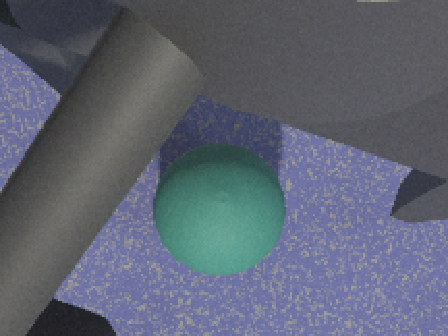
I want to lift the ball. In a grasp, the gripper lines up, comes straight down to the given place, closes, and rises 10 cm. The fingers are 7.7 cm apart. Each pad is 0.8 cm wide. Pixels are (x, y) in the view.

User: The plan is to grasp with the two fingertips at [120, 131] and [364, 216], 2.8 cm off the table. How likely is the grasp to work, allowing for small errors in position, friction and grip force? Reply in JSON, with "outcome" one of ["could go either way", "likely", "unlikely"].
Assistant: {"outcome": "could go either way"}
